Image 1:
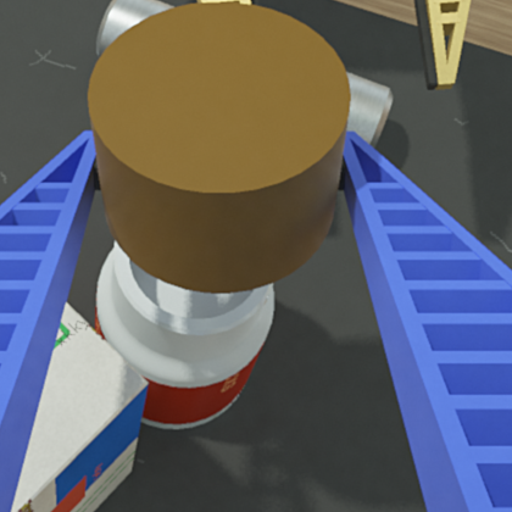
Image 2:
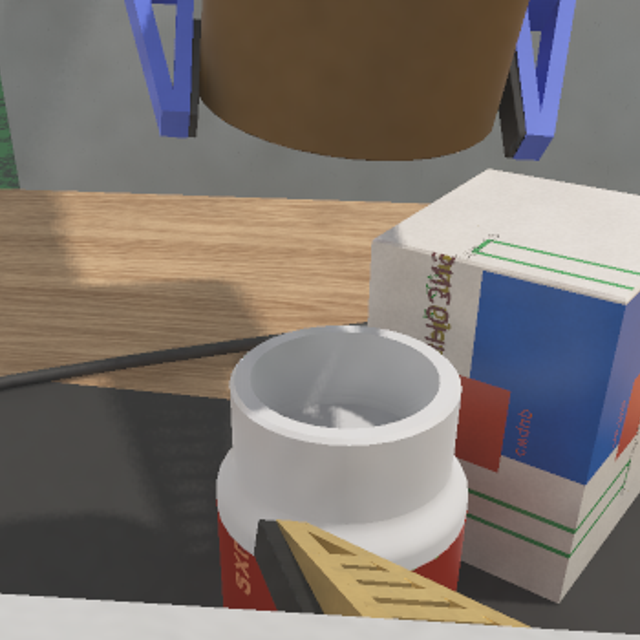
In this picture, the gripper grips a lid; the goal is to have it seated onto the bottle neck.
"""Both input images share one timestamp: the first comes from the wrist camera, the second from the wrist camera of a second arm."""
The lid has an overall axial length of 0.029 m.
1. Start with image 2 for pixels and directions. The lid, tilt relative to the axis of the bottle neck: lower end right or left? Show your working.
Lower end at [344, 98]
10 mm back along its center line: [356, 27]
If it were straight, that would be at [346, 25]
The difference has a component of 10.4 px right
At about 7.2 px/mm, that's 10.4 / 7.2 = 1.4 mm
Its top leans asin(1.4 / 10) = 8° that way, so its lower end points left
Answer: left
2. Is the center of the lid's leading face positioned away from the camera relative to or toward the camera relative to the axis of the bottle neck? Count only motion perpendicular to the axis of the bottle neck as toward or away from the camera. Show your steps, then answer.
Image 2: lower end at [344, 98], bottle neck at [343, 376]
Image 1: lower end at [219, 193], bottle neck at [196, 254]
Let g be the gap along the axis, d the offset away from image 2's camera, and s the offset to the right in image 2
s ≈ -1.3 mm
In image 2 it looks 40.8 mm out along the axis: 0.86 g + 0.51 d = 40.8
In image 1 it looks 12.2 mm out along the axis: 0.46 g - 0.89 d - 0.03 s = 12.2
Solving: g = 42.5 mm, d = 8.3 mm
Answer: away
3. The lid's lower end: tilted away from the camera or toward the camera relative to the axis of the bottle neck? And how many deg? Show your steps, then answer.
If it were straight, the lid would be seen about 76° from end-on
It's seen about 70° from end-on
Its top leans 76 - 70 = 6° toward the camera, so its lower end points away from the camera
Answer: 6° away
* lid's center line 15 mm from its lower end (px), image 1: [219, 142]
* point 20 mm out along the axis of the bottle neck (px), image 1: [206, 212]
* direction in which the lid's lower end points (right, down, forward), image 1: [0.00, 0.69, 0.72]
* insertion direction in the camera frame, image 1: [-0.13, 0.60, 0.79]
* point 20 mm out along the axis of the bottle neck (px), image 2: [347, 264]
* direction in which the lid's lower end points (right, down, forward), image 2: [-0.07, 0.75, 0.65]
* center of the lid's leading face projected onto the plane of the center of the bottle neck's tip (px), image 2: [336, 351]
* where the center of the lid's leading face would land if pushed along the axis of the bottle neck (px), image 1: [195, 288]
